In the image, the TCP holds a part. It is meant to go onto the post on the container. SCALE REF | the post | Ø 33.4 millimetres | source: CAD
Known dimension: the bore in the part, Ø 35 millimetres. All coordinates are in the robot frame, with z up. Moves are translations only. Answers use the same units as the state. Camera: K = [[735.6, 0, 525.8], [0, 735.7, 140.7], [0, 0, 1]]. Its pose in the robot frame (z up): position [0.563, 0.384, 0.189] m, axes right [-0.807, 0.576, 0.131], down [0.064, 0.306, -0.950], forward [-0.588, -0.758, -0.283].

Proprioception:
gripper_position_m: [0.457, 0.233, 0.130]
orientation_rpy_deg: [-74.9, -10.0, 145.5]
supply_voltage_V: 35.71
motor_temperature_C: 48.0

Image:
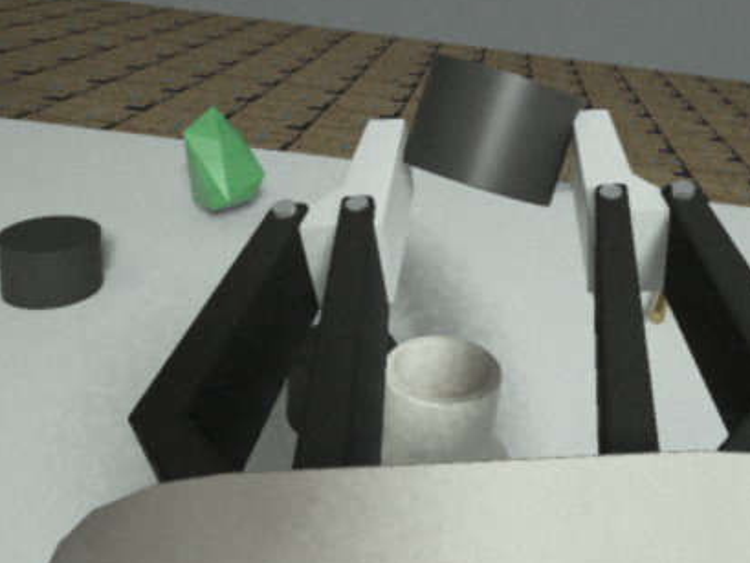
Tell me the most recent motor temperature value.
48.0 C
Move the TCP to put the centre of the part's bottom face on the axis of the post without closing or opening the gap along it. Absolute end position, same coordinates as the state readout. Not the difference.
[0.459, 0.231, 0.130]
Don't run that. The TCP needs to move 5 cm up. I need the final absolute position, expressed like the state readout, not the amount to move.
[0.457, 0.233, 0.180]
